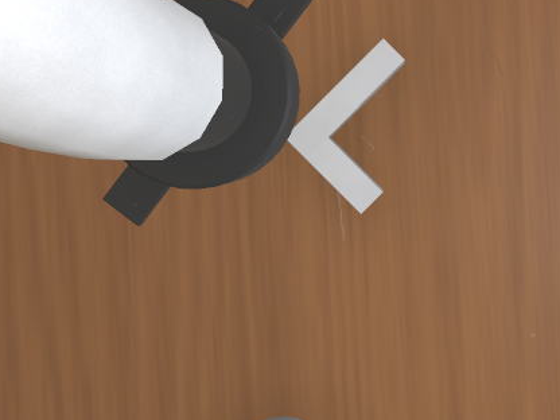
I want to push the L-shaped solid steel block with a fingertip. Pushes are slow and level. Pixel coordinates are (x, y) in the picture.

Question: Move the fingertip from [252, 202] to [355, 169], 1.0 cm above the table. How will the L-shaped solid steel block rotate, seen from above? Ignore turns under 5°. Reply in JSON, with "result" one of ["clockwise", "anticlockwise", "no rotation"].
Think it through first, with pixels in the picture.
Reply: In the picture, it goes mostly right.
The center of mass is at [345, 126].
The push's line passes below the center of mass.
Pushing right, below the center of mass, turns it counterclockwise.
Answer: {"result": "anticlockwise"}
